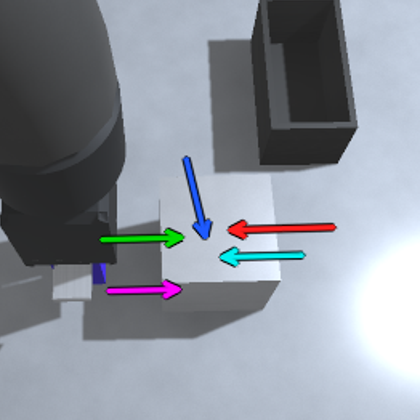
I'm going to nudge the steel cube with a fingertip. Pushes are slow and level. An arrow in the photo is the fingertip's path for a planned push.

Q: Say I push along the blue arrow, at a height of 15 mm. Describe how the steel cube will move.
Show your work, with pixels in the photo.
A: The push goes from (186, 159) to (205, 236).
In the photo, it goes mostly down.
The center of mass is at (213, 246). Projected to the push's height, it's at (211, 255).
The push's line passes through the center of mass.
Pushing down, through the center of mass, slides it with almost no turn.
Answer: It slides along with almost no turn.
